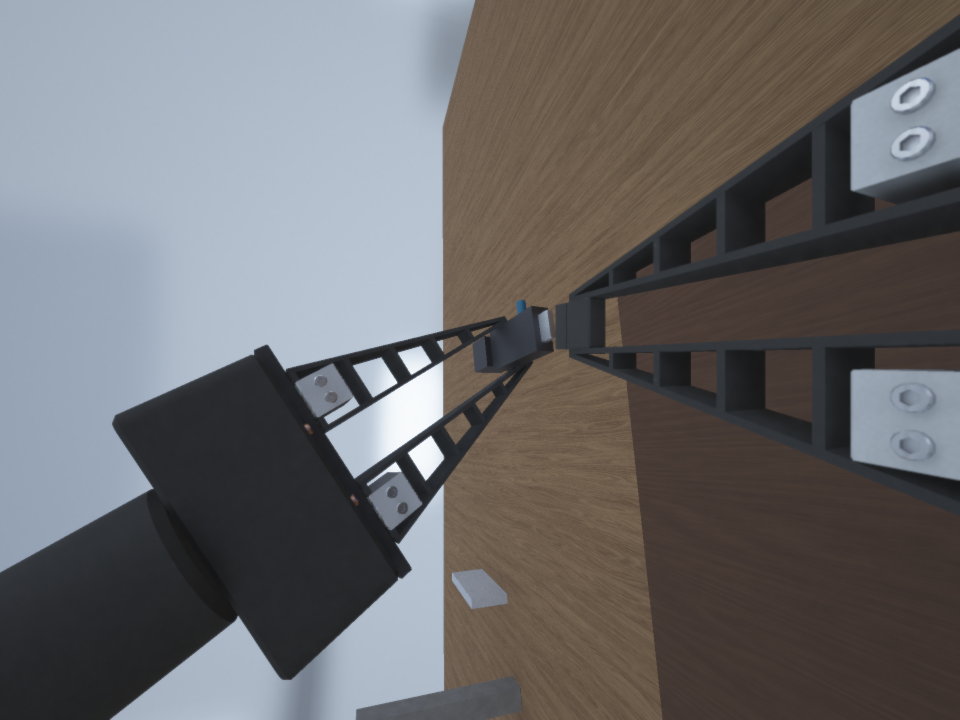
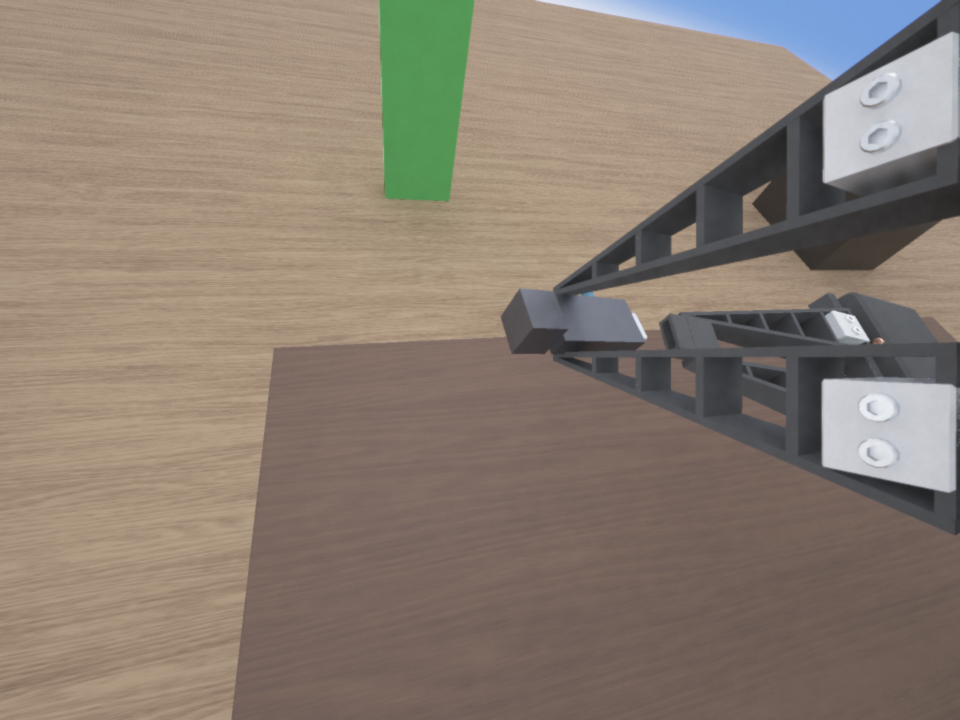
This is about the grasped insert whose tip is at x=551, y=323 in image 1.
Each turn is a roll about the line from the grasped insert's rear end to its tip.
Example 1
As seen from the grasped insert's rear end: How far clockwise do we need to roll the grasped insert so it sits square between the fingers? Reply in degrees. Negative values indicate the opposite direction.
31

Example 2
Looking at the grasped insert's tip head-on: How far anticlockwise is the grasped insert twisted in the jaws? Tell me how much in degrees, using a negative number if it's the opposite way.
-31
